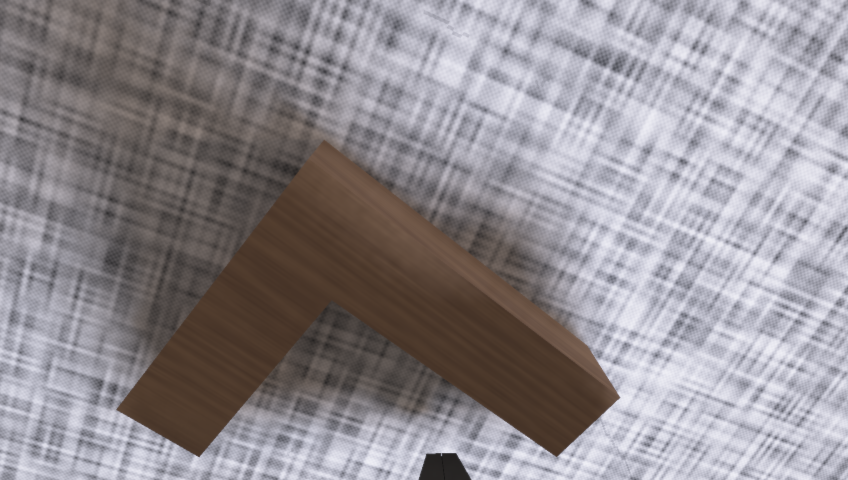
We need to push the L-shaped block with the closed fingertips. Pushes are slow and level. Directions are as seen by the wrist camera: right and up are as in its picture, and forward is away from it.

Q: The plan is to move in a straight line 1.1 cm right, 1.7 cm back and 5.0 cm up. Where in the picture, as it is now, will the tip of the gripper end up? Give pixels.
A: (490, 272)

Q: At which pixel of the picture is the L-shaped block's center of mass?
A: (366, 311)

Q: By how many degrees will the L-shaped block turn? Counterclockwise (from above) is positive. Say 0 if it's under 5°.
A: 34
